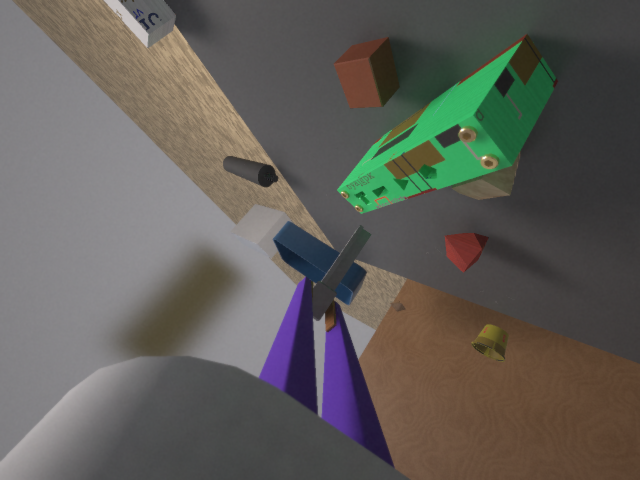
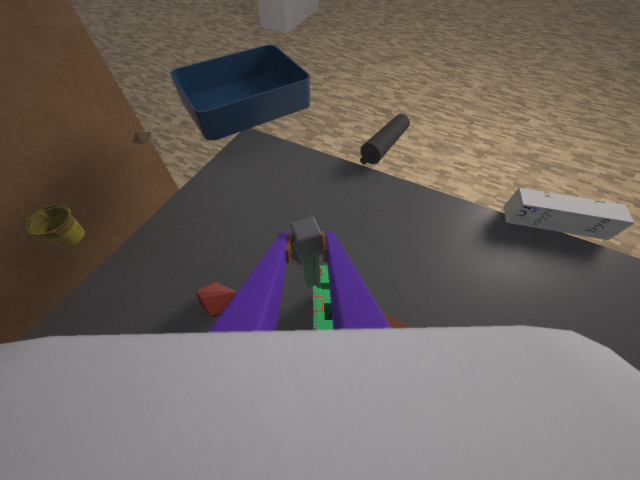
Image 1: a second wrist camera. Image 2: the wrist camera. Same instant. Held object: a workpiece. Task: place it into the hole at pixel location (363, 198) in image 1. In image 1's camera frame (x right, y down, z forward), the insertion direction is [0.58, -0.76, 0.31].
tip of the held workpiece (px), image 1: [364, 231]
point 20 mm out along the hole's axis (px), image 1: [347, 220]
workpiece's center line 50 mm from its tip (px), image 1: [321, 296]
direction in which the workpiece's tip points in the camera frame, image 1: [0.56, -0.78, 0.28]
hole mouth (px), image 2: [327, 286]
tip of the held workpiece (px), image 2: [312, 283]
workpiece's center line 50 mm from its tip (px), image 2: [307, 242]
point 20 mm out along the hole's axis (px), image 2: [328, 274]
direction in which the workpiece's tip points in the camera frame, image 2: [0.03, 0.57, 0.82]
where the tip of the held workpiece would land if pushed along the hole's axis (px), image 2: [312, 295]
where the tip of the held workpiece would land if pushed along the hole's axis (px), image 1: [381, 208]
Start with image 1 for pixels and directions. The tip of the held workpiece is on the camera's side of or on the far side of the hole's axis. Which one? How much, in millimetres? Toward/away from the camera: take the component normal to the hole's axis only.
camera's side, 3.1 mm
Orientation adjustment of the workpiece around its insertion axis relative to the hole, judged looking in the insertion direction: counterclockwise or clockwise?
clockwise
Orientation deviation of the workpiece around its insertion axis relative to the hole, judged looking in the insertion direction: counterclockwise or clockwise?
counterclockwise
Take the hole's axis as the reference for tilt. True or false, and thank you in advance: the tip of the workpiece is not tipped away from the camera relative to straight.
True
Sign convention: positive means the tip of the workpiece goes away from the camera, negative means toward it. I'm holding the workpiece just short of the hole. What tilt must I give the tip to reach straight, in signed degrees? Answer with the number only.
2
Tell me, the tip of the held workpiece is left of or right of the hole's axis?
right
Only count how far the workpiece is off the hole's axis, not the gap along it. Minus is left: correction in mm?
-13.1 mm
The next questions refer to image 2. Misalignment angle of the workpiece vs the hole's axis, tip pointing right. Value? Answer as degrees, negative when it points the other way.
2
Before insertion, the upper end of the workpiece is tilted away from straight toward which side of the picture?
Left
